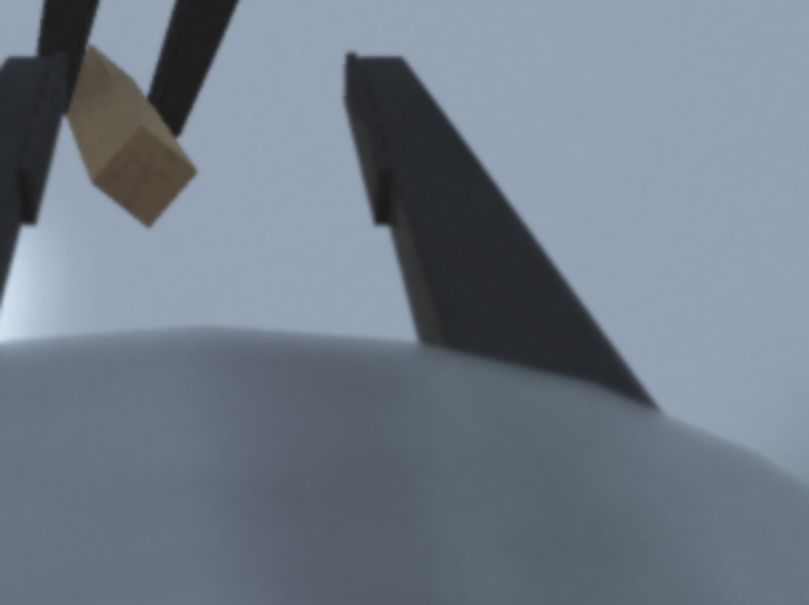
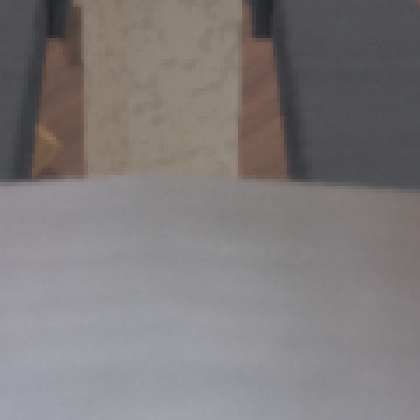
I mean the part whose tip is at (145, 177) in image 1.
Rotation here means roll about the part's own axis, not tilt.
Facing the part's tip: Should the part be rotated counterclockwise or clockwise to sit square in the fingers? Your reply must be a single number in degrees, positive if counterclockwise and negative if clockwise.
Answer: 25

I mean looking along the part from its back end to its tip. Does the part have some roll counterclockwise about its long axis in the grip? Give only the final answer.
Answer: Yes

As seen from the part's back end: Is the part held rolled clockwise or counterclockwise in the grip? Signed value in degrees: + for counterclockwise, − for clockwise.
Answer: 25
